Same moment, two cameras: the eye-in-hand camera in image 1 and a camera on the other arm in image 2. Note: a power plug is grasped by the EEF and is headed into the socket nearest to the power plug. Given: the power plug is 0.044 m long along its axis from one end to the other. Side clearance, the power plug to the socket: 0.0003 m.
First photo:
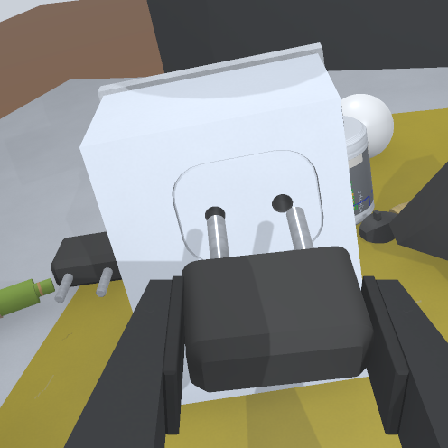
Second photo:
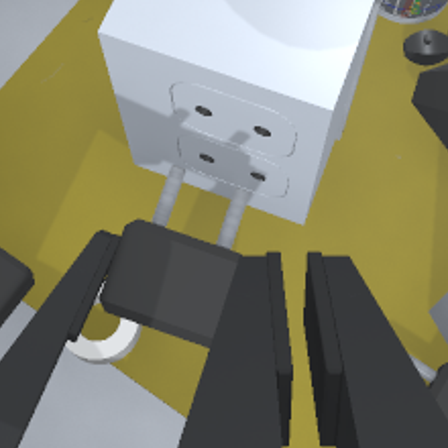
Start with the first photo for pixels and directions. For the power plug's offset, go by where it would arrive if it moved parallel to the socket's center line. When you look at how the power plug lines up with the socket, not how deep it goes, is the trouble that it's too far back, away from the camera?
No
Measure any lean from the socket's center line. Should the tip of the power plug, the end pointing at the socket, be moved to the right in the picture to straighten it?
Yes
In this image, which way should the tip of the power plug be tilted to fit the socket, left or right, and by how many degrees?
Right, 3 degrees
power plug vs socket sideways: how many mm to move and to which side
2 mm, left
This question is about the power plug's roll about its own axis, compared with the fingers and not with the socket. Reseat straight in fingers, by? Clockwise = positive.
+4°
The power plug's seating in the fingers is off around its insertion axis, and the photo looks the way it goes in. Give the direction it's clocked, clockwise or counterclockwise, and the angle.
counterclockwise, 4°
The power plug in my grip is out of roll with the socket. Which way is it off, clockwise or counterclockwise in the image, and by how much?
Clockwise, by 7°.
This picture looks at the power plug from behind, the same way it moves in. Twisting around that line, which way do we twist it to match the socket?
Counterclockwise.
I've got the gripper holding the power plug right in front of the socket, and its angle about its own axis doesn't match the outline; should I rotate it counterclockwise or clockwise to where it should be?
Rotate it 7° counterclockwise.
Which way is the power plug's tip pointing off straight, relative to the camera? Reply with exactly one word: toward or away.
toward
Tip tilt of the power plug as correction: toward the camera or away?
As correction, the tip should be tilted 12° away from the camera.
